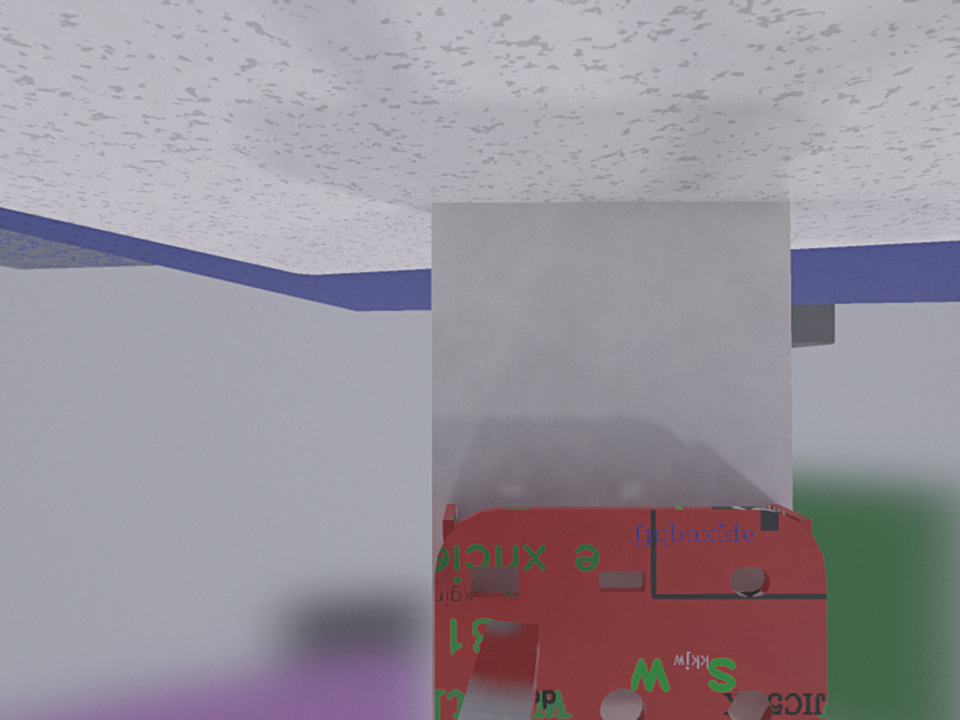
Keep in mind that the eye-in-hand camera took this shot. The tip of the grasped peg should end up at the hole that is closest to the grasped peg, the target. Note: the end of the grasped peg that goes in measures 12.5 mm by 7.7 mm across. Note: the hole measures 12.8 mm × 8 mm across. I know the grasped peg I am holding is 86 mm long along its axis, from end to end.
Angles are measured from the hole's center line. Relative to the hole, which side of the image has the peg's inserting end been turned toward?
Right
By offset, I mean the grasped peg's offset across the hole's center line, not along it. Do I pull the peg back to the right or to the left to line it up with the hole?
left
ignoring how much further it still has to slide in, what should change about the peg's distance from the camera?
make it closer
